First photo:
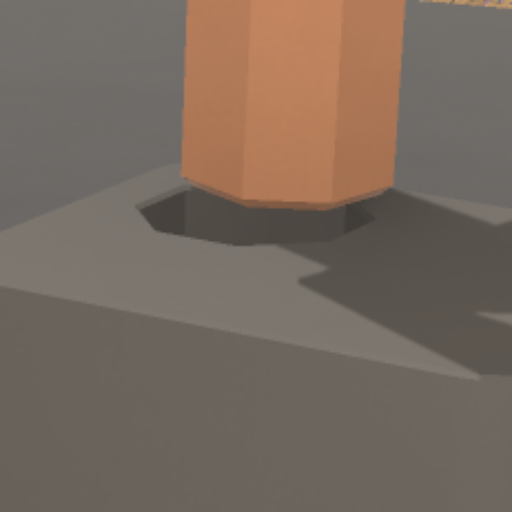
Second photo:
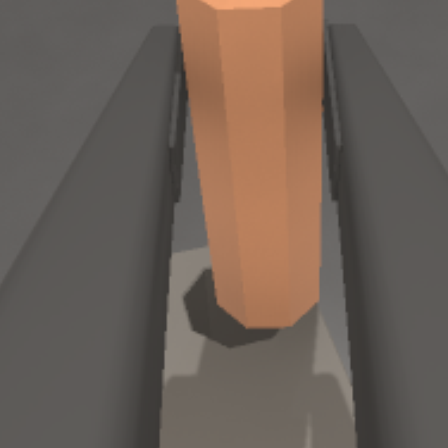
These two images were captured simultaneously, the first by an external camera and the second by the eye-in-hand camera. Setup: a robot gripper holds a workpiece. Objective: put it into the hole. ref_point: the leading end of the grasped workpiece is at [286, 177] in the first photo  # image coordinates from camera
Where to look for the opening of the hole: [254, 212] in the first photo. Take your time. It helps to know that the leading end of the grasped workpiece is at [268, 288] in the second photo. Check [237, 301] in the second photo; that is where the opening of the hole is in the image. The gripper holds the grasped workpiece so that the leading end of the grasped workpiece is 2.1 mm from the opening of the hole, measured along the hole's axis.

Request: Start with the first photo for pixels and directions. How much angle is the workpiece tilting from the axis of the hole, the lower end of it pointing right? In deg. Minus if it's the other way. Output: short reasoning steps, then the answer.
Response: Lower end at [286, 177]
10 mm back along its center line: [291, 84]
If it were straight, that would be at [289, 82]
The difference has a component of 2.4 px right
At about 9.79 px/mm, that's 2.4 / 9.79 = 0.2 mm
Its tail end leans asin(0.2 / 10) = 1° that way, so its lower end points left
So: -1
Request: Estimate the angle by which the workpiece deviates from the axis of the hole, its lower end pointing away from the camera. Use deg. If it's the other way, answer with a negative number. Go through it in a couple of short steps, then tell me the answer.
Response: Lower end at [286, 177]
10 mm back along its center line: [291, 84]
If it were straight, that would be at [289, 82]
The difference has a component of 1.6 px closer to the camera
At about 2.3 px/mm, that's 1.6 / 2.3 = 0.7 mm
Its tail end leans asin(0.7 / 10) = 4° that way, so its lower end points farther from the camera
So: 4
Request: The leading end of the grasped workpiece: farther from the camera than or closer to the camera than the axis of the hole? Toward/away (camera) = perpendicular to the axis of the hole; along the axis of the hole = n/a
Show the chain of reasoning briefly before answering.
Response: The first photo: lower end at [286, 177], hole at [254, 212]
The second photo: lower end at [268, 288], hole at [237, 301]
Let g be the gap along the axis, d the offset away from the first photo's camera, and s the offset to the right in the first photo
s ≈ 3.2 mm
In the first photo it looks 3.7 mm out along the axis: 0.96 g + 0.27 d = 3.7
In the second photo it looks 6.8 mm across the axis (right is positive): 0.74 d + 0.67 s = 6.8
Solving: g = 2.1 mm, d = 6.3 mm
So: Farther
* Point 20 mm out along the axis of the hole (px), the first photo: [258, 17]
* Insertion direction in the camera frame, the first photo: [-0.02, 0.93, 0.37]
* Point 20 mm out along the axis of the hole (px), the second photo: [234, 244]
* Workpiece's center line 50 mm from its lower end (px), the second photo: [258, 135]
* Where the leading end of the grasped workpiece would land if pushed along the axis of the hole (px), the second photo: [268, 293]
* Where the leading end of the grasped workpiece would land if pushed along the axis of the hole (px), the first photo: [286, 196]
